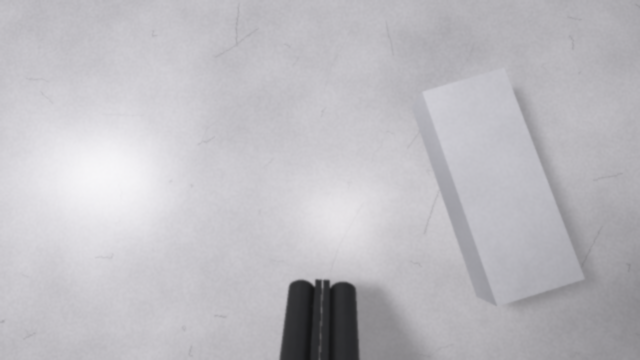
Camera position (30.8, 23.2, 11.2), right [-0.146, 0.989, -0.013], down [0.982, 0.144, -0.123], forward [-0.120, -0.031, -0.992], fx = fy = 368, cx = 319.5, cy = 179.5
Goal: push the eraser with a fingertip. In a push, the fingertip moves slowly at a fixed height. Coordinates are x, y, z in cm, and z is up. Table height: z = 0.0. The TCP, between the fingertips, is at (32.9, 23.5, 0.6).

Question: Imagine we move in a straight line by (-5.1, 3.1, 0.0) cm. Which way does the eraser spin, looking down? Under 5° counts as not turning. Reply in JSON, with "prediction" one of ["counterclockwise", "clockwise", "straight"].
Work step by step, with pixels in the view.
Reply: The push goes from (321, 301) to (453, 138).
In the view, it goes mostly up.
The center of mass is at (490, 184).
The push's line passes left of the center of mass.
Pushing up, left of the center of mass, turns it clockwise.
Answer: {"prediction": "clockwise"}

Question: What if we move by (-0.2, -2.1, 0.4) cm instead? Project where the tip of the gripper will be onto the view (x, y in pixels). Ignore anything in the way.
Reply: (244, 284)
